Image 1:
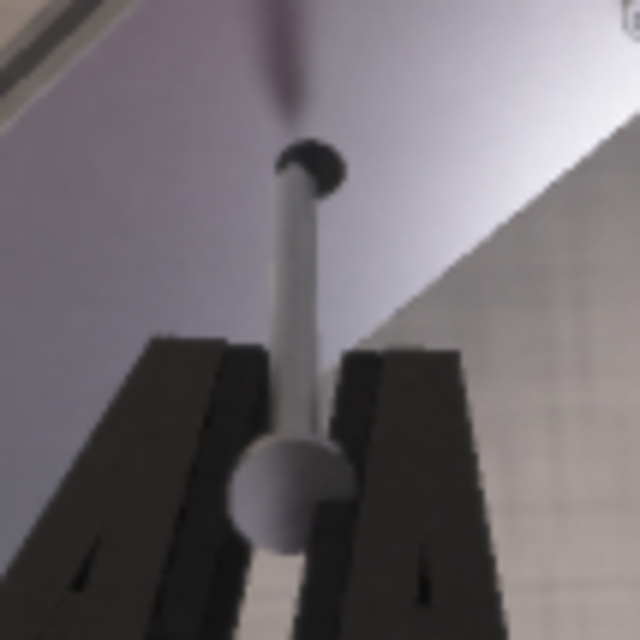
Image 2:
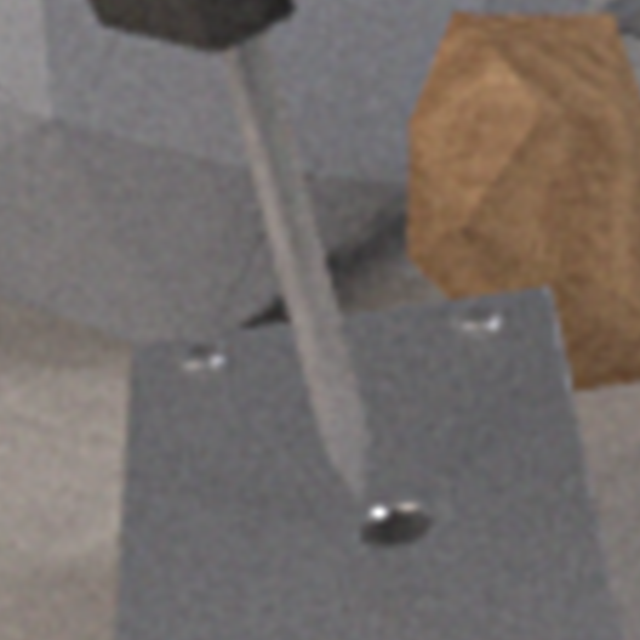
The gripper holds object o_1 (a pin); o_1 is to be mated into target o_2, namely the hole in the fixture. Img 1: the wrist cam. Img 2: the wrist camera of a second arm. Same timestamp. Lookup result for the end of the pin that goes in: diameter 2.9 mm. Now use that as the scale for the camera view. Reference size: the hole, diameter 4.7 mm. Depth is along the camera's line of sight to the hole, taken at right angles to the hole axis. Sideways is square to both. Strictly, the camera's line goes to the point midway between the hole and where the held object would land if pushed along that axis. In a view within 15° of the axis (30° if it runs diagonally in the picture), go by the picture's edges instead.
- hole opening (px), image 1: (311, 170)
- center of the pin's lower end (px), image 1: (294, 165)
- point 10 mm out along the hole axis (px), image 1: (293, 247)
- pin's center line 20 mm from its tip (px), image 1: (293, 279)
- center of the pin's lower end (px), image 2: (362, 501)
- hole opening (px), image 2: (396, 525)
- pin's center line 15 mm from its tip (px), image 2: (305, 281)
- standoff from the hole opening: 0.002 m
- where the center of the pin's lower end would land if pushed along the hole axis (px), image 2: (368, 526)
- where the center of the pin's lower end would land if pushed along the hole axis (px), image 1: (297, 151)
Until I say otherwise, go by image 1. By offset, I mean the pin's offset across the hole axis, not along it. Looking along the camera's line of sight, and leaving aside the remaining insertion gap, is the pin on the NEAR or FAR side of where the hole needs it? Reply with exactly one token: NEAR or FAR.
NEAR
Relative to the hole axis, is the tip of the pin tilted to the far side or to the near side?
far side
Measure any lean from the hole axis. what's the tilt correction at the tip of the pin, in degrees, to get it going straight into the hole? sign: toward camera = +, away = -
+12°
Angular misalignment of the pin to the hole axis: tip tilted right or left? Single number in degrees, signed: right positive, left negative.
-5
